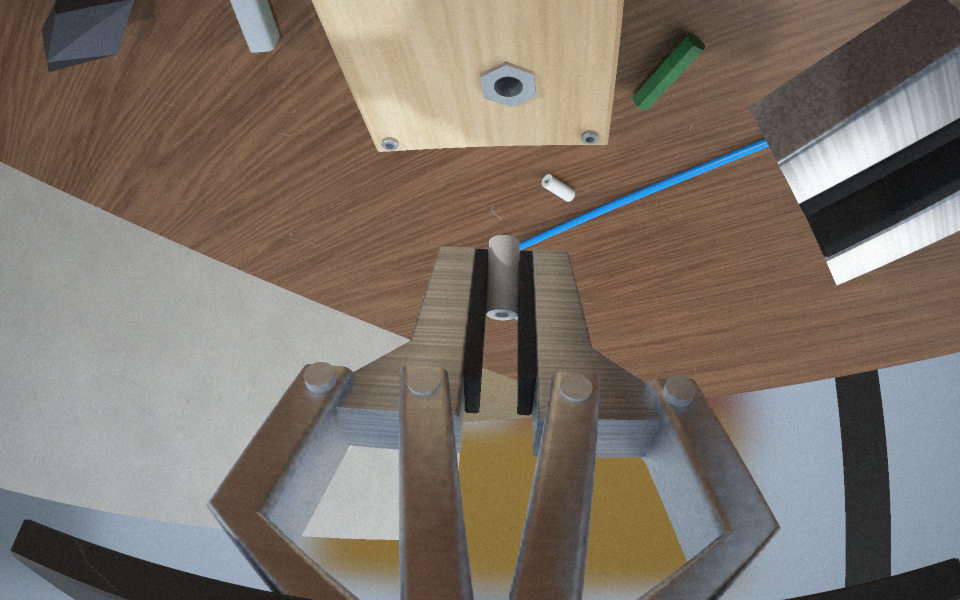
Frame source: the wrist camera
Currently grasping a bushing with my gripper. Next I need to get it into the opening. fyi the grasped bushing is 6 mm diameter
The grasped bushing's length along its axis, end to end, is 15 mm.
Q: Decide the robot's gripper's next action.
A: It's lined up and straight, so push it straight in.

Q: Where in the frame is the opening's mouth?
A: (508, 87)

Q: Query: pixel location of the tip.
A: (504, 242)

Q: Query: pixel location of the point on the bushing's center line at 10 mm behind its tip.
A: (502, 289)

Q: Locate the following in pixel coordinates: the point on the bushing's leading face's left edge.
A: (489, 241)

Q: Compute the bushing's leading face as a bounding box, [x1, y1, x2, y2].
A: [489, 234, 519, 249]

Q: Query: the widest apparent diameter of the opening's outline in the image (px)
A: 29

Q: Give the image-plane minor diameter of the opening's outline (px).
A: 20

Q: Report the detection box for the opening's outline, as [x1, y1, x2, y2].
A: [493, 76, 523, 96]

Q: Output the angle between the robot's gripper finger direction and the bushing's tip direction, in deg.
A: 27

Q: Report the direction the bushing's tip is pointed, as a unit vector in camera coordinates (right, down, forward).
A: [0.05, -0.92, 0.38]

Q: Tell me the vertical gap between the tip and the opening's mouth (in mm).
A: 42.6

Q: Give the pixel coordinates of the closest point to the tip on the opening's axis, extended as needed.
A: (504, 241)
